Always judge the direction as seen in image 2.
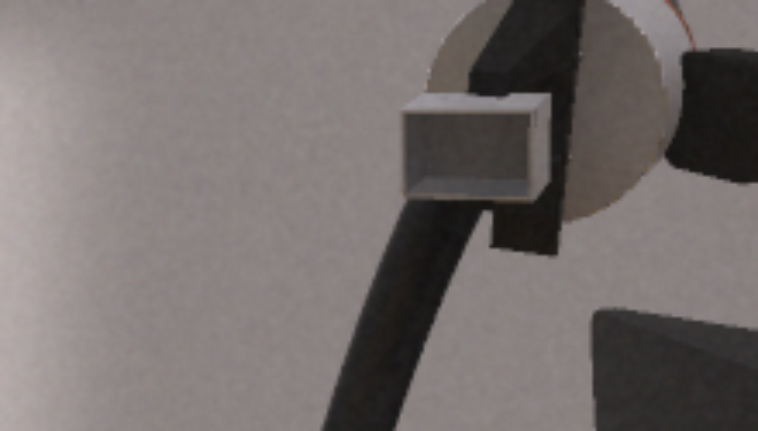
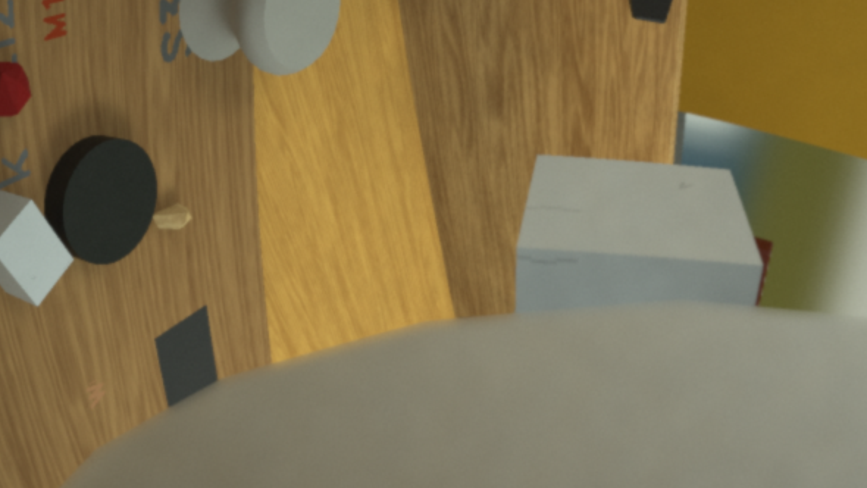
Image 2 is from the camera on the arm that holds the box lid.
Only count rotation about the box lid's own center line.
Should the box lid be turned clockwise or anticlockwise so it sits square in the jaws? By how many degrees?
anticlockwise, 5°

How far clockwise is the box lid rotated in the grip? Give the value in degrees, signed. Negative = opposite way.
5

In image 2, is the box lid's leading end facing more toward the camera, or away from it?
away
